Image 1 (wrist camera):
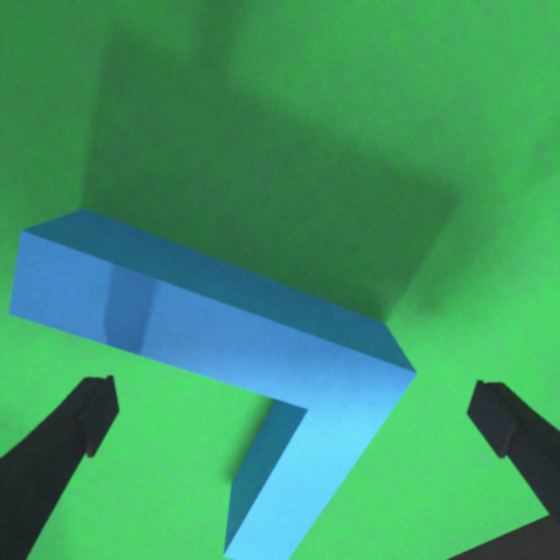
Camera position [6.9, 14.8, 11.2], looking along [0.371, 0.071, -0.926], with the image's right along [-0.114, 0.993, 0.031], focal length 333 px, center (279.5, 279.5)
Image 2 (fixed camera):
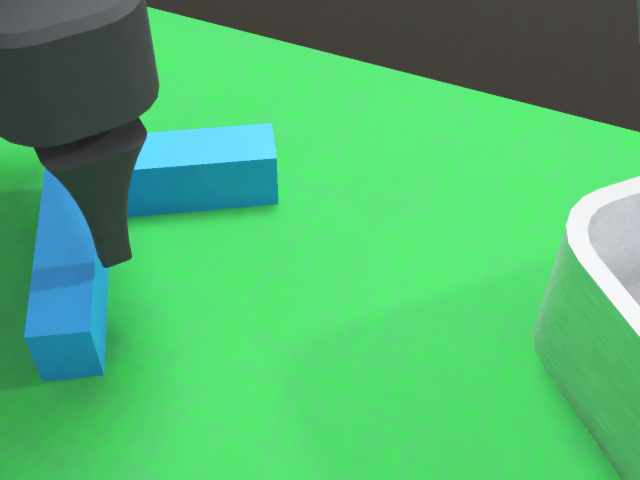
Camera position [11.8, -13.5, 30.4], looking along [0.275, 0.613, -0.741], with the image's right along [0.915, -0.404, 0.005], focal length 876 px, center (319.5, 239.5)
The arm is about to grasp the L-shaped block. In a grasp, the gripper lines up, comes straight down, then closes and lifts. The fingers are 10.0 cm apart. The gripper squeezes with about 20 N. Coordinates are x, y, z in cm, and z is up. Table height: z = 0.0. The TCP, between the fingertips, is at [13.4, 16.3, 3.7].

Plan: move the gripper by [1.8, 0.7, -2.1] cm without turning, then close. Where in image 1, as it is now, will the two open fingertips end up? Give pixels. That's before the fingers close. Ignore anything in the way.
[165, 393] and [439, 396]

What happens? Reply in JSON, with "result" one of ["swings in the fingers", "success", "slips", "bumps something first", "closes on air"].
{"result": "success"}

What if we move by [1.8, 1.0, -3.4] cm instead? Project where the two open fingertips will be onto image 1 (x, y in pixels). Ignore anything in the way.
[182, 370] and [431, 373]
